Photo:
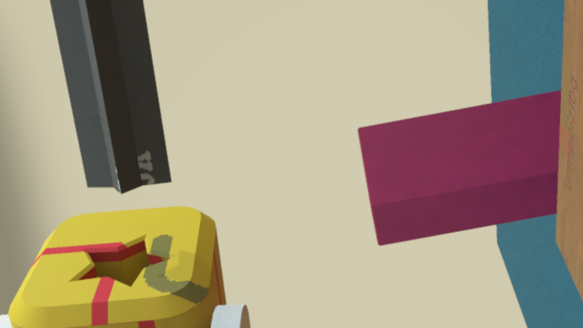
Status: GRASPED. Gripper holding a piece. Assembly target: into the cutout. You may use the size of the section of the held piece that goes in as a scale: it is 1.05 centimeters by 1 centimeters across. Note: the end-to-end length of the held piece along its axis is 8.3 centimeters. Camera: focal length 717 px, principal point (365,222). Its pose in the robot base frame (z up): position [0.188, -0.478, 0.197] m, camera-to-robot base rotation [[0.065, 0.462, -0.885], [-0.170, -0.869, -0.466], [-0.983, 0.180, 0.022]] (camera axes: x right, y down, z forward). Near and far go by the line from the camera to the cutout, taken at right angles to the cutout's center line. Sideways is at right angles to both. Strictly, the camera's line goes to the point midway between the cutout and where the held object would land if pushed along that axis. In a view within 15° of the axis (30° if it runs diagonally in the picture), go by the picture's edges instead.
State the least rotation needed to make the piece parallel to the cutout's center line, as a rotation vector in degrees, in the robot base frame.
[-1, -1, -7]
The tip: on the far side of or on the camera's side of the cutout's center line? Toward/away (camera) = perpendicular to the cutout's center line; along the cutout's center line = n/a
Far side
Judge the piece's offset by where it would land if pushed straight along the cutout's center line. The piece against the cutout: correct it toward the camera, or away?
toward the camera
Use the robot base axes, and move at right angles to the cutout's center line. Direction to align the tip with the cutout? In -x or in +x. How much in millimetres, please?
2.2 mm +x
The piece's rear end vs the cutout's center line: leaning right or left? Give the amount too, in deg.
1 degree right
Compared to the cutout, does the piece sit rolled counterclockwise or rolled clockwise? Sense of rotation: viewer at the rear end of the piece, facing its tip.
Clockwise
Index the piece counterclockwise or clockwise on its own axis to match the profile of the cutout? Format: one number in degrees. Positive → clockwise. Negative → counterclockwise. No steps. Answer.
-23
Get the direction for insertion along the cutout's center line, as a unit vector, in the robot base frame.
[0.00, -0.99, 0.15]
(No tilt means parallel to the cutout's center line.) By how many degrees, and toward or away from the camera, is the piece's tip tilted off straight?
7 degrees, toward the camera.
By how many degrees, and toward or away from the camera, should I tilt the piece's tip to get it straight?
7 degrees, away from the camera.
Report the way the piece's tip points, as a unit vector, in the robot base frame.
[0.12, -0.98, 0.12]
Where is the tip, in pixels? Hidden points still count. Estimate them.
(133,180)
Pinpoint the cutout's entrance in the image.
(122,260)
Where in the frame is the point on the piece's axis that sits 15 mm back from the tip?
(112,61)
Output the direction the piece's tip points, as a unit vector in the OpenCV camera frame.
[0.06, 0.93, 0.35]
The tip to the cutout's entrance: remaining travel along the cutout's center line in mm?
10.3 mm
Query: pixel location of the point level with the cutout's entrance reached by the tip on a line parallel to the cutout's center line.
(146,251)
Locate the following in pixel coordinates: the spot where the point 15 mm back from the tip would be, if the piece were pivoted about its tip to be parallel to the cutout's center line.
(111,64)
